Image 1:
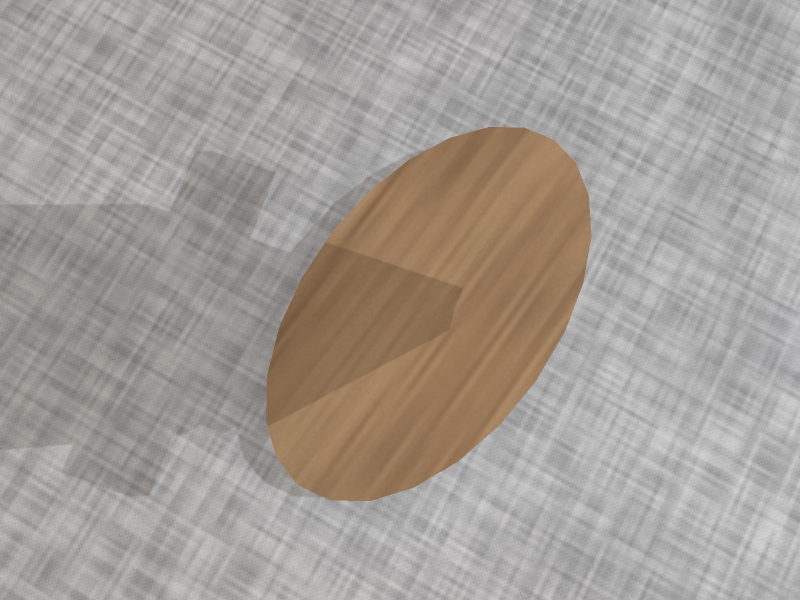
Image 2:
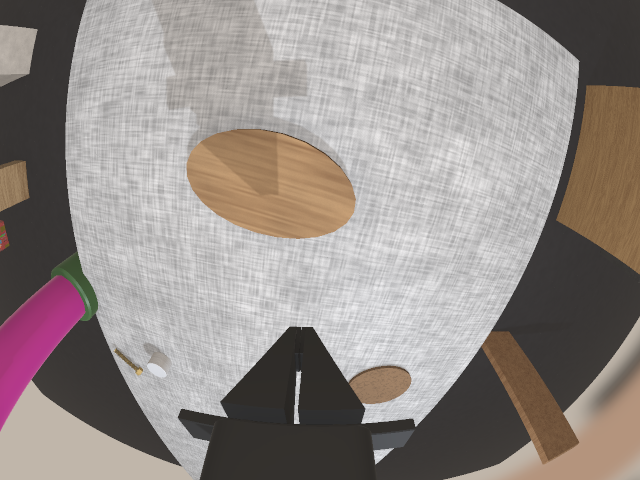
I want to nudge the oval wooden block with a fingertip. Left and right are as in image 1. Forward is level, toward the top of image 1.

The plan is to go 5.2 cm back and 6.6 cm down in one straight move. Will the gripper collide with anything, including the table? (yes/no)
no
